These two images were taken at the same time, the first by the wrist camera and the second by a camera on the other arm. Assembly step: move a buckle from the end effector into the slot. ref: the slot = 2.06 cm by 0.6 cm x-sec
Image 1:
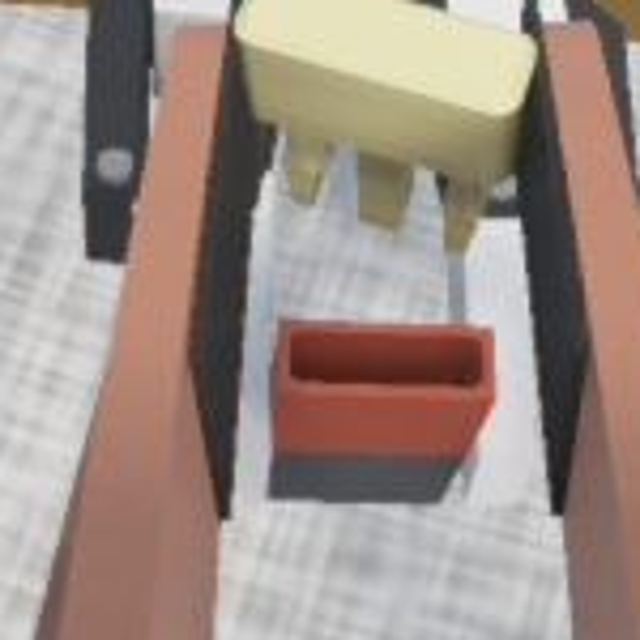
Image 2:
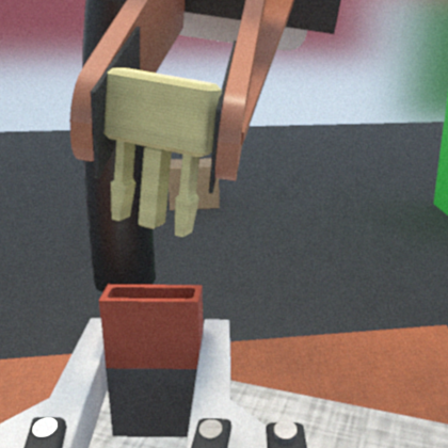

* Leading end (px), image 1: [386, 208]
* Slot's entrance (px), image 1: [387, 359]
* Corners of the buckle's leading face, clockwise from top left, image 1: [309, 162], [480, 213], [465, 256], [292, 203]
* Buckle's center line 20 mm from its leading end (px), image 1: [385, 106]
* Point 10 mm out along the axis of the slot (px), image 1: [399, 321]
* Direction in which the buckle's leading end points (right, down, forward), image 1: [-0.02, 0.55, 0.83]
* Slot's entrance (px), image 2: [151, 292]
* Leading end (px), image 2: [151, 225]
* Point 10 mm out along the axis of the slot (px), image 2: [149, 254]
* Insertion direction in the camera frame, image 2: [-0.01, 0.94, 0.34]
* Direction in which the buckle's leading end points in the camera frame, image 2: [-0.14, 0.95, 0.29]
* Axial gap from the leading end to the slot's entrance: 20 mm
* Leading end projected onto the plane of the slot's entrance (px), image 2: [156, 307]
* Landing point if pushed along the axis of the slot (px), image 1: [363, 296]
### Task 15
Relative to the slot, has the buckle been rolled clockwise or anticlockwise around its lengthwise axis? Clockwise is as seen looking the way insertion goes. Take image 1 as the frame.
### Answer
Clockwise
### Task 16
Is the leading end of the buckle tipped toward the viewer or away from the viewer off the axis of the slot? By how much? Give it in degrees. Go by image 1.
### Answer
Away, 5°
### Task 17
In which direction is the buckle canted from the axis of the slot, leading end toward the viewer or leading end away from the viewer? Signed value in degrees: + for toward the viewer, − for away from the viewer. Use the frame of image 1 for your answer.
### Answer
-5
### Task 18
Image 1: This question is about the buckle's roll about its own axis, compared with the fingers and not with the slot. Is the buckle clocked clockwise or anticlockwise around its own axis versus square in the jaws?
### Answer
Clockwise
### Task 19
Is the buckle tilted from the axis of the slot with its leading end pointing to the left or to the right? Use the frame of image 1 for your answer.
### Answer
Right
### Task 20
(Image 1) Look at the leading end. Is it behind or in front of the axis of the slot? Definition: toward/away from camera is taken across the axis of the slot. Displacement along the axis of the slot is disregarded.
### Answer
Behind
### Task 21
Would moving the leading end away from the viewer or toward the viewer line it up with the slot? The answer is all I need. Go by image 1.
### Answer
Toward
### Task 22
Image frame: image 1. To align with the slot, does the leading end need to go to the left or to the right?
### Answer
Right
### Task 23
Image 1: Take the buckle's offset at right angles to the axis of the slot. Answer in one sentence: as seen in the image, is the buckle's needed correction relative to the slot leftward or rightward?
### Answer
Its needed correction is rightward.
